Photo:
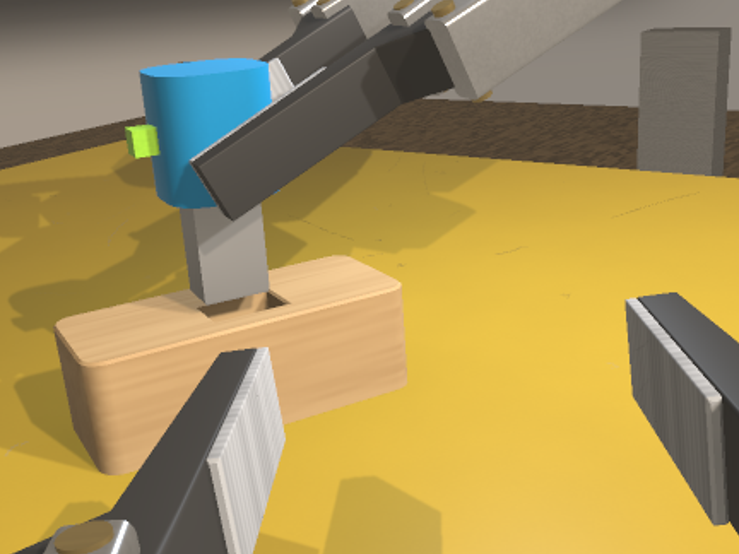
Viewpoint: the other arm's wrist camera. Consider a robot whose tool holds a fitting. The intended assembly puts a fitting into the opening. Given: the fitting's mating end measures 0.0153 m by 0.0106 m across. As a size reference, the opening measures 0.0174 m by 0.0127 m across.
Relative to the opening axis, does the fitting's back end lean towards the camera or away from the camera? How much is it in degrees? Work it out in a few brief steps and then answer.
If it were straight, the fitting would be seen about 71° from end-on
It's seen about 70° from end-on
Its back end leans 71 - 70 = 1° towards the camera, so its bottom points away from the camera
Answer: 1 deg towards
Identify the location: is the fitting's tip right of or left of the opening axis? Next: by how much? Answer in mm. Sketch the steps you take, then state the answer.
Bottom at (230, 291), opening at (241, 304)
Gap along the axis ≈ 2.5 mm
Pushed straight in, it lands at (231, 302)
Its miss has a component of 10.2 px left
Scale that way ≈ 4.43 px/mm
Offset = 10.2 / 4.43 = 2.3 mm
Answer: 2.3 mm left
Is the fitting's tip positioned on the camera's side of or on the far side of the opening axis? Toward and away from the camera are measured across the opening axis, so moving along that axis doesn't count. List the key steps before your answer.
Bottom at (230, 291), opening at (241, 304)
Gap along the axis ≈ 2.5 mm
Pushed straight in, it lands at (231, 302)
Its miss has a component of 3.7 px away from the camera
Scale that way ≈ 1.46 px/mm
Offset = 3.7 / 1.46 = 2.5 mm
Answer: far side
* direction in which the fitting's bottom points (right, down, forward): [0.06, 0.93, 0.36]
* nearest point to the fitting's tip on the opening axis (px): (240, 294)
